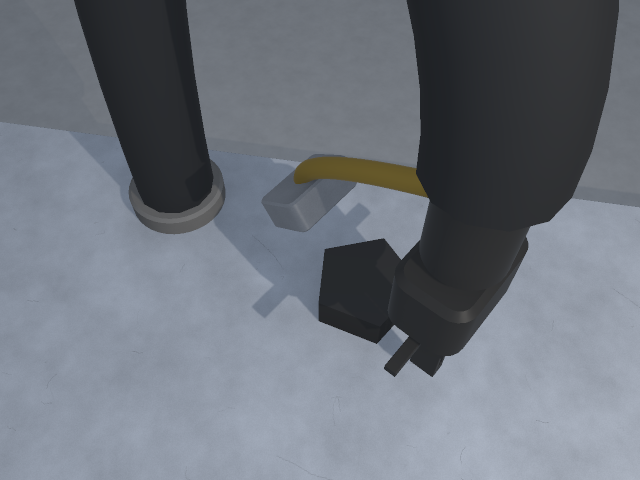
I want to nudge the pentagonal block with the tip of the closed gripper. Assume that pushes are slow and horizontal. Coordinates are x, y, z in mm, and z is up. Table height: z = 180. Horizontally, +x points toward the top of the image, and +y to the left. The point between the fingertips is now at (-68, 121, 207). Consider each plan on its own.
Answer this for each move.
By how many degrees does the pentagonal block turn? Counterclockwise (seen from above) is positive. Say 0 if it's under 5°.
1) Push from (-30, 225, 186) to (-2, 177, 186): 0
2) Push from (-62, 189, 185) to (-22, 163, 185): 6
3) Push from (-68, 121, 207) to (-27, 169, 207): -21
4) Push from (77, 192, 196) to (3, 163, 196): 0
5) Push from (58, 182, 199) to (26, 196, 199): 24
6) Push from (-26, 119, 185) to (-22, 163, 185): -25
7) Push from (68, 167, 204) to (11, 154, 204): -26
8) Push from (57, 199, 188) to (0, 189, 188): 39
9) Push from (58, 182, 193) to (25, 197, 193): 25
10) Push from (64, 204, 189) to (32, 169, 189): -11
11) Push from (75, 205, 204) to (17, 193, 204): 23
